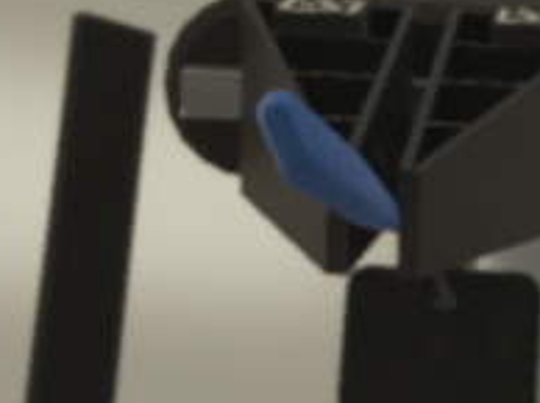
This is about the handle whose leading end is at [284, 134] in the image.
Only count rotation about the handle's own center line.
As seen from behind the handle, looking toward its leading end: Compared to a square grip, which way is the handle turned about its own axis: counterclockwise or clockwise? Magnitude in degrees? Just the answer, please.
clockwise, 28°
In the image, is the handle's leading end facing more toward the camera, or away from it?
toward
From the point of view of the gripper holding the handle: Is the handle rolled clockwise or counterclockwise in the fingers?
clockwise
